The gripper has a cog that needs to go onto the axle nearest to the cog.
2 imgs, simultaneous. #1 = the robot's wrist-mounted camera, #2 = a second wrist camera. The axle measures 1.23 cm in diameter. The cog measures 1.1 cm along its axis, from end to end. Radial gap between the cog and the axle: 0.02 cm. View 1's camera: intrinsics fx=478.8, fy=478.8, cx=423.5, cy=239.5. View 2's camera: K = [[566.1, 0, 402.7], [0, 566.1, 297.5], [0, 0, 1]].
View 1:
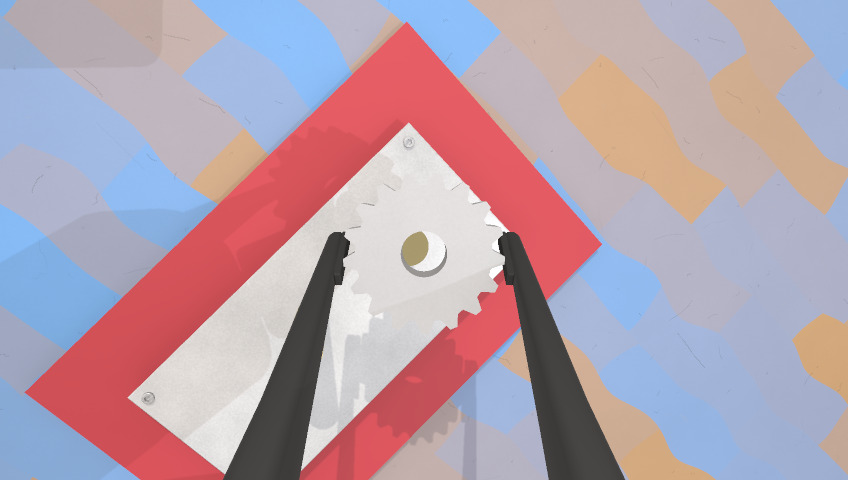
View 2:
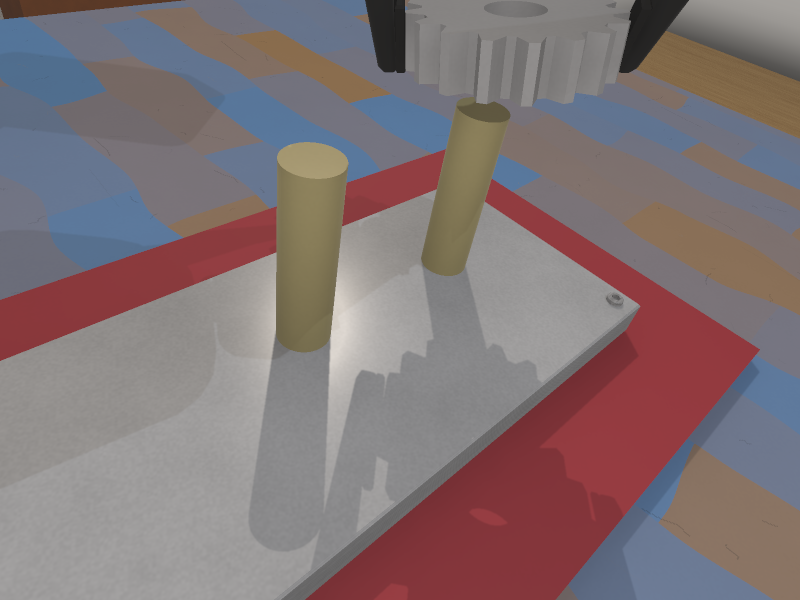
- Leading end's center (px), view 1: [423, 250]
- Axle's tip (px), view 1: [409, 246]
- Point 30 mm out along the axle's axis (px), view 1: [424, 262]
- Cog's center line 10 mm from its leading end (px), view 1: [423, 253]
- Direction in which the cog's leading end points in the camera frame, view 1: [0.00, -0.08, 1.00]
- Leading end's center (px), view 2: [509, 65]
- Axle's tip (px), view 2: [483, 109]
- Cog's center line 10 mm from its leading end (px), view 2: [515, 13]
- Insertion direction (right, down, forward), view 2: [-0.16, 0.72, 0.67]
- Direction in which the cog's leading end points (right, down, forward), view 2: [0.00, 0.76, 0.65]
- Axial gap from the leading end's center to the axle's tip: 10.1 mm
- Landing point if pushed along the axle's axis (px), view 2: [496, 111]
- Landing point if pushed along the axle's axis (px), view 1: [418, 245]

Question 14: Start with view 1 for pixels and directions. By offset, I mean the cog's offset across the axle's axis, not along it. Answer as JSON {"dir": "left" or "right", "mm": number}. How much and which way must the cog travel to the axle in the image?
{"dir": "left", "mm": 3.0}

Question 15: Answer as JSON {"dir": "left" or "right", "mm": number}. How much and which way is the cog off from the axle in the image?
{"dir": "right", "mm": 3.0}

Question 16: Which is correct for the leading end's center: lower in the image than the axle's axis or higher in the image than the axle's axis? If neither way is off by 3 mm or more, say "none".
none

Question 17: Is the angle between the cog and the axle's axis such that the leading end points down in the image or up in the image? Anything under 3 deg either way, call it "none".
none

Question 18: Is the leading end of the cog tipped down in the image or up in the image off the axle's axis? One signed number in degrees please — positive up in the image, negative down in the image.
-2.1

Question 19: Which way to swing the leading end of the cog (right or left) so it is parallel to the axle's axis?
Left
